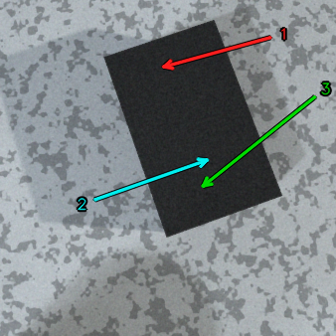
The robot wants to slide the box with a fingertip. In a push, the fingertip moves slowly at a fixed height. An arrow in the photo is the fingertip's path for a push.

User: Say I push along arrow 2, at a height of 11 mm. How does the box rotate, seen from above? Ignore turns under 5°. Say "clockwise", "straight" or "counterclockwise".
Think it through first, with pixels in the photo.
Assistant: The push goes from (95, 199) to (206, 160).
In the photo, it goes mostly right.
The center of mass is at (188, 132).
The push's line passes below the center of mass.
Pushing right, below the center of mass, turns it counterclockwise.
Answer: counterclockwise
